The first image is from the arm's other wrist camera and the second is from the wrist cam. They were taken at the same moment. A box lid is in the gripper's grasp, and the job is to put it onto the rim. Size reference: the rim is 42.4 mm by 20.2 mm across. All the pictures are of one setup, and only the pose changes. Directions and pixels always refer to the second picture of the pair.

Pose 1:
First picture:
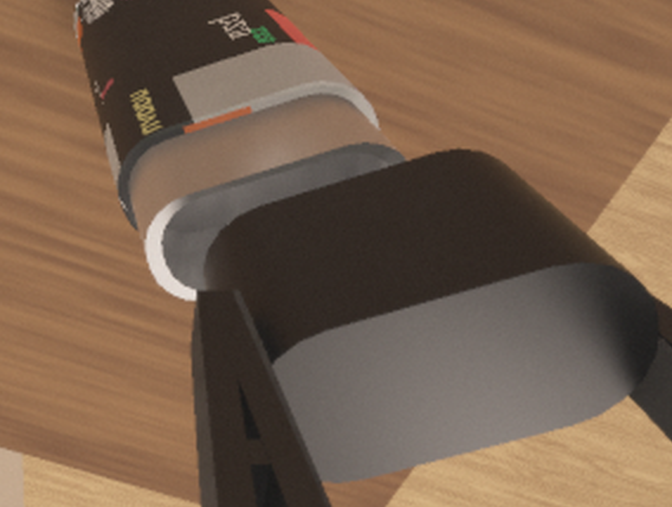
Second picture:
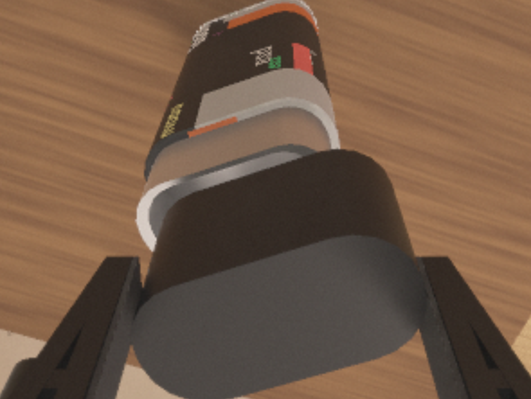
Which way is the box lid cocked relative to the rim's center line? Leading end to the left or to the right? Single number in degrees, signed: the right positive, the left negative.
0
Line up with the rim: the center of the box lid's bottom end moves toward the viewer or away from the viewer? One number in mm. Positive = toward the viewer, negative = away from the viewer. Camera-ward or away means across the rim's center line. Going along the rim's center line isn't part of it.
-3
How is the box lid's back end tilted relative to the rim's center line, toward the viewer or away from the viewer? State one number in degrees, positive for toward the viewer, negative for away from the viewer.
0
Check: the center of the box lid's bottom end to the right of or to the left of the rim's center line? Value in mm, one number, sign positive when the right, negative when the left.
8
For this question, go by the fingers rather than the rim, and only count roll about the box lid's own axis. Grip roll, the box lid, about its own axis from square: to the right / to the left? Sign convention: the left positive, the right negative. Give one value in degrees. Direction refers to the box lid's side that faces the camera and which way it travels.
20
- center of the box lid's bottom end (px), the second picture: (277,223)
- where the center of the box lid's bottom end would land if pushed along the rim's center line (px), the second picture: (277,196)

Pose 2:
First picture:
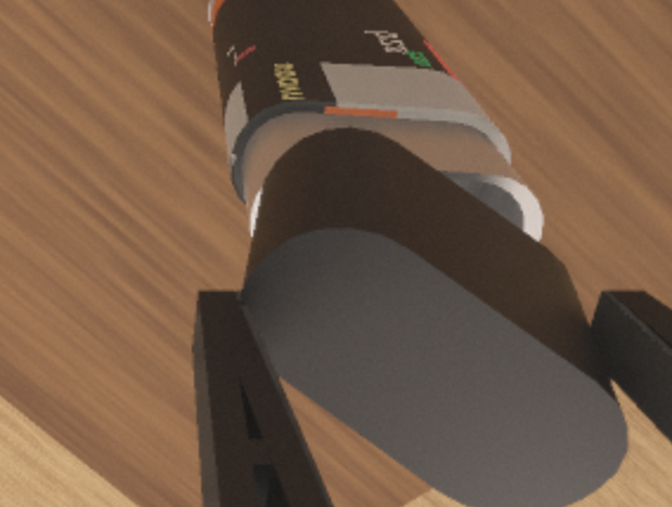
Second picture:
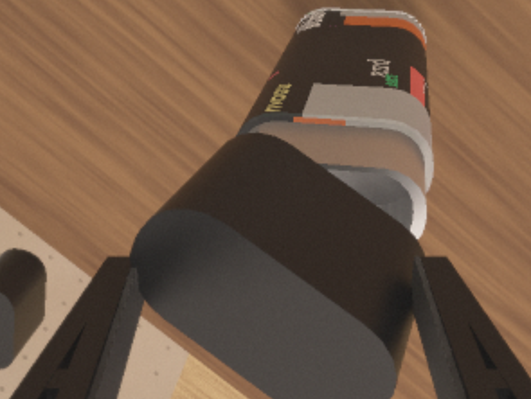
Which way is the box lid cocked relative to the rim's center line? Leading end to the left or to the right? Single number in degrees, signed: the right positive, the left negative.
9
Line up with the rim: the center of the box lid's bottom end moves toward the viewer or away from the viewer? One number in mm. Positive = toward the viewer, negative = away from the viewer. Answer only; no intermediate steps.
-2
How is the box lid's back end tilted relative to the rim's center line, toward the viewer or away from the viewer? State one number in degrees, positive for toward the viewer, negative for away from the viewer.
-2
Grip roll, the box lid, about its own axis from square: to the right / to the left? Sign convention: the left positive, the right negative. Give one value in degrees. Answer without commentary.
-31
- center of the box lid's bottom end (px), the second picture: (313,225)
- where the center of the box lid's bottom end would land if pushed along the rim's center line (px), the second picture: (320,198)

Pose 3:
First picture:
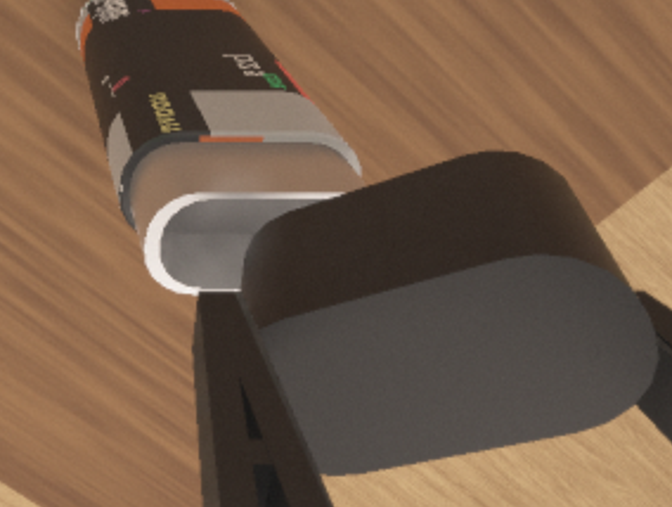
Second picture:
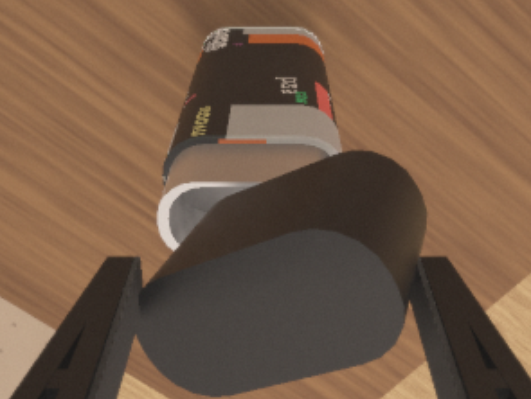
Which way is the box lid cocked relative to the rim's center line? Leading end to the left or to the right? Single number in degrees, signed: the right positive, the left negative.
17
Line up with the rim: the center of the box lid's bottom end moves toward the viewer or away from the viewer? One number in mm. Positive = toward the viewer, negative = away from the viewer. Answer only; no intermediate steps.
-12
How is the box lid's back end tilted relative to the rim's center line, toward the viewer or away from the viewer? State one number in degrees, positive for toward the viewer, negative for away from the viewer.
2
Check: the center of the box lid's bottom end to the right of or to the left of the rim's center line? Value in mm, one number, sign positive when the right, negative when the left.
12
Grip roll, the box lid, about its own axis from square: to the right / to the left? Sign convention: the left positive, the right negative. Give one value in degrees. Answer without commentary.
29
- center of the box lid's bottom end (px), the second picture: (308,227)
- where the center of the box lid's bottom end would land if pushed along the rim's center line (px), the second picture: (304,173)

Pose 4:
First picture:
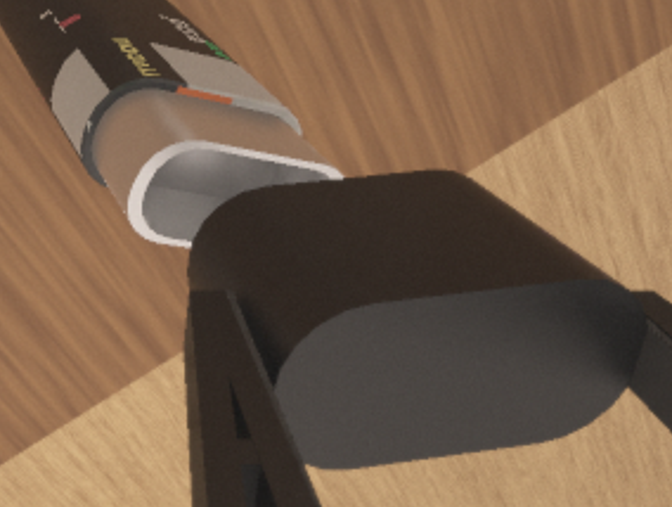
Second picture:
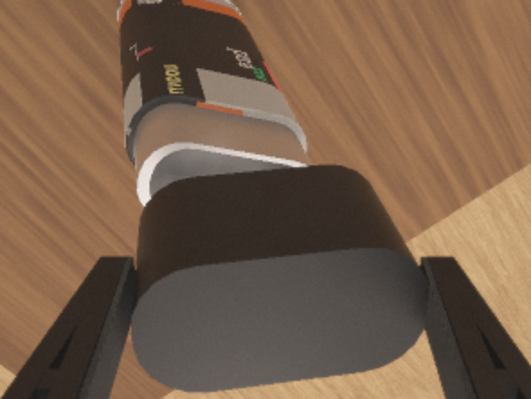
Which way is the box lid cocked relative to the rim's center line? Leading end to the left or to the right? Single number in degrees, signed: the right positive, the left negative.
3
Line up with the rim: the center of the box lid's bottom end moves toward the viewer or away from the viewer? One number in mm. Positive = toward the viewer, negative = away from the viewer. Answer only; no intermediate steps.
-7
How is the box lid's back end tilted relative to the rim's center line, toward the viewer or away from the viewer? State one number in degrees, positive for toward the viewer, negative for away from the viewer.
6
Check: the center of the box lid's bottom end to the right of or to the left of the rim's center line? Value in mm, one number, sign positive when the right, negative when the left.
4
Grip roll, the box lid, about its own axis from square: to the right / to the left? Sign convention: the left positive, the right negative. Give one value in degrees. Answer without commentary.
2
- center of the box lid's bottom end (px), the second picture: (261,225)
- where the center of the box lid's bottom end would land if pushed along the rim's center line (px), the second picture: (238,158)

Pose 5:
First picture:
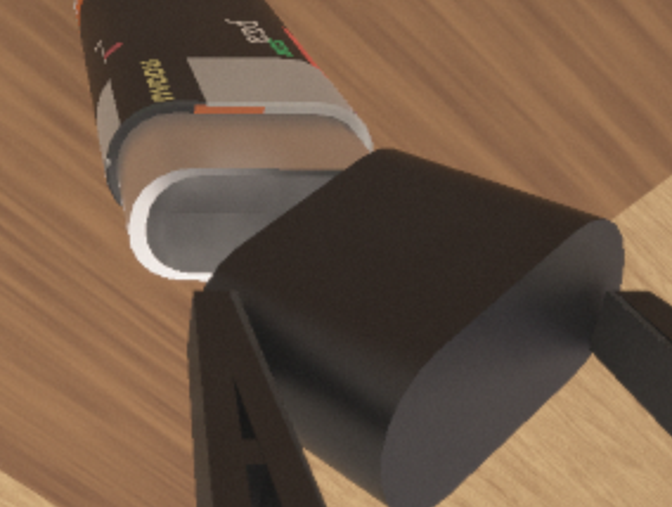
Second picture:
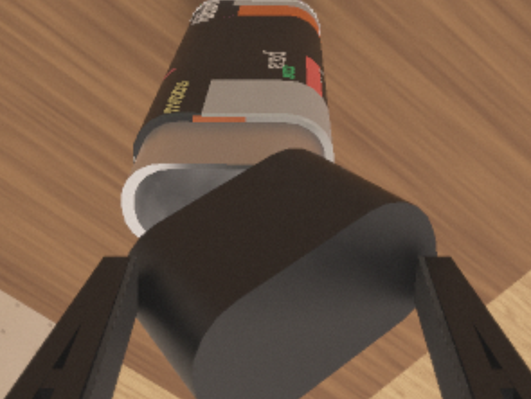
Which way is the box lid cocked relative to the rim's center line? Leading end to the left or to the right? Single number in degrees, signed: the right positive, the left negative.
-31
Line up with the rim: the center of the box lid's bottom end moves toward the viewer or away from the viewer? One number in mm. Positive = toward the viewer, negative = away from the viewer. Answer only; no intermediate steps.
-2
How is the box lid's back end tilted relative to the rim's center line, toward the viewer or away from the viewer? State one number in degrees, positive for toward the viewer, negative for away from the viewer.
12
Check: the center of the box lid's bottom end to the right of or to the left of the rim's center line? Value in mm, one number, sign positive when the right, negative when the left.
3
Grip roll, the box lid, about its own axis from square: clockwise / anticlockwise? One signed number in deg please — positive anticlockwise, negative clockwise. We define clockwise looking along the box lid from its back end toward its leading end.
20
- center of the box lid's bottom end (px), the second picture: (235,237)
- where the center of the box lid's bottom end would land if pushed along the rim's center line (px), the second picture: (240,202)

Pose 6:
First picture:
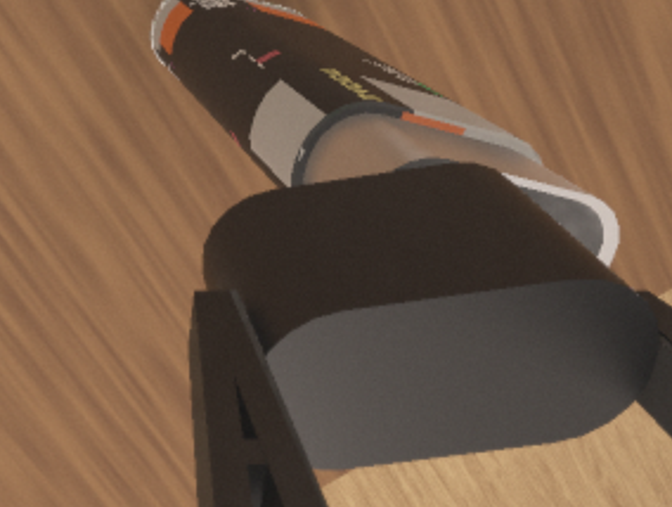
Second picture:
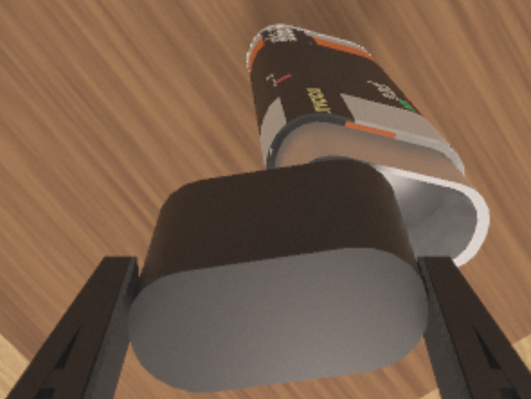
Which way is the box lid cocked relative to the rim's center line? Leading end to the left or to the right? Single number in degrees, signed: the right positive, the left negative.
6
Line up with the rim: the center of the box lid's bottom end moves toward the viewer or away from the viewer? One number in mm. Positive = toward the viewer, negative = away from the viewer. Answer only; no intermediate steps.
-8
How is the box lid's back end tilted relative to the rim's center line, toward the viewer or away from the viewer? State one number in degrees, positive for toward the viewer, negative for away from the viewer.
-2
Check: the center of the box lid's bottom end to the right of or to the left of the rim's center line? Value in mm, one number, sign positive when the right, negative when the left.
-21
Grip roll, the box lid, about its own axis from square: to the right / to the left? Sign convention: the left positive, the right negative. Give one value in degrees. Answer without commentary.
10
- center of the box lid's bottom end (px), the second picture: (277,223)
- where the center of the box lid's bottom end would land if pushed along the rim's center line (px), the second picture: (275,213)
